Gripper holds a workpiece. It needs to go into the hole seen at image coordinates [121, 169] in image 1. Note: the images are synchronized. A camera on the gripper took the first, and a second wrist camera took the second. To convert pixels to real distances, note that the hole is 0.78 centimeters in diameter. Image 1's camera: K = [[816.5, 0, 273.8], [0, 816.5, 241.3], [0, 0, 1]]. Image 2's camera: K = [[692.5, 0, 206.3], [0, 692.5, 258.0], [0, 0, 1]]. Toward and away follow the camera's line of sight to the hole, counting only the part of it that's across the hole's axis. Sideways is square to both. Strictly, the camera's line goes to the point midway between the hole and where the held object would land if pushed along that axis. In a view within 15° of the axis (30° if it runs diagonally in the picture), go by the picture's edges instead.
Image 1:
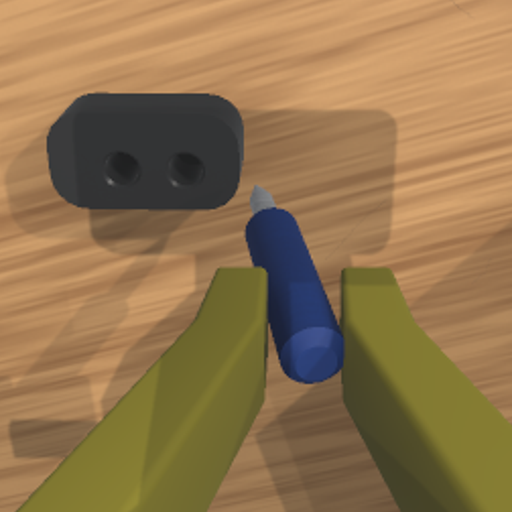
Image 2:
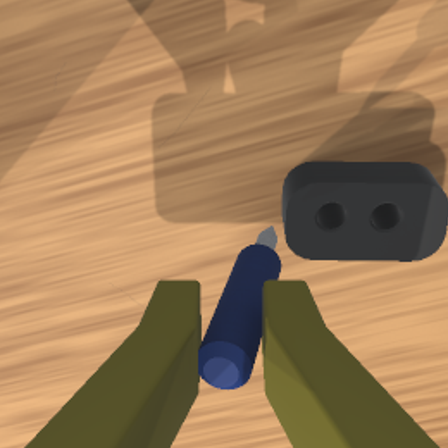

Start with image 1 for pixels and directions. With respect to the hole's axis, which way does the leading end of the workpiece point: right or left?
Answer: Left
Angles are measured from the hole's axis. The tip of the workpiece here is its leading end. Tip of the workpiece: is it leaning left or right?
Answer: Left.
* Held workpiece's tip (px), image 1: [256, 186]
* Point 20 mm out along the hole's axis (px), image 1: [101, 205]
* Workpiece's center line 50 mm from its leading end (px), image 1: [299, 313]
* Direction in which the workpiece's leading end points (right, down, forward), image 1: [-0.16, -0.47, 0.87]
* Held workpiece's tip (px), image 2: [271, 227]
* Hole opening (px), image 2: [386, 217]
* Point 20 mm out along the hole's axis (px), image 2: [403, 253]
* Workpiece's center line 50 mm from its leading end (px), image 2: [235, 331]
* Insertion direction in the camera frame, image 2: [0.03, -0.48, 0.87]
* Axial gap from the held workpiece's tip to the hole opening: 8 mm
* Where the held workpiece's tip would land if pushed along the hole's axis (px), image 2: [270, 214]
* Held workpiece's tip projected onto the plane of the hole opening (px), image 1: [257, 173]
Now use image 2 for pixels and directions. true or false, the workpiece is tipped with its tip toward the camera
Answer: false
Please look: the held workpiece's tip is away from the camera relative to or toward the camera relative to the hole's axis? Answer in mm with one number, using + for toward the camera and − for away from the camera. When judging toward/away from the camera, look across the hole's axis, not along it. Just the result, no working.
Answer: 10
